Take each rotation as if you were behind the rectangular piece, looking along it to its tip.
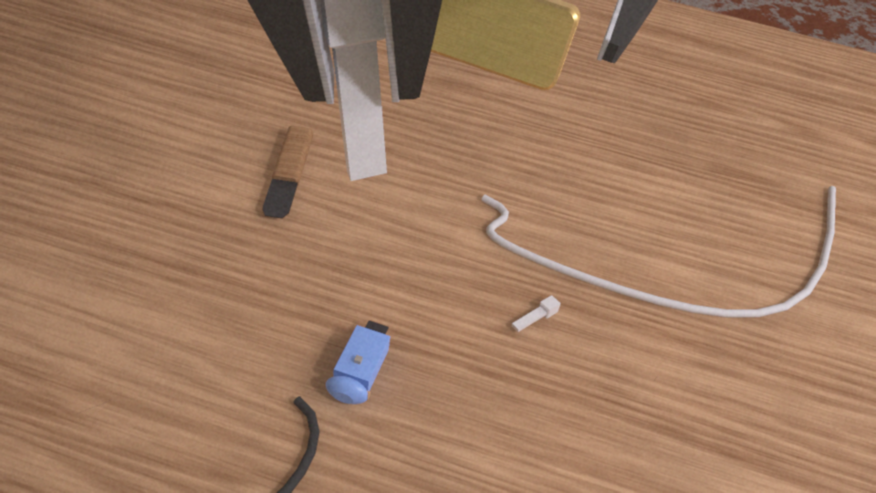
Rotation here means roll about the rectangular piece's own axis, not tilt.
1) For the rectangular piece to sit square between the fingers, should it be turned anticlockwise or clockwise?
Clockwise
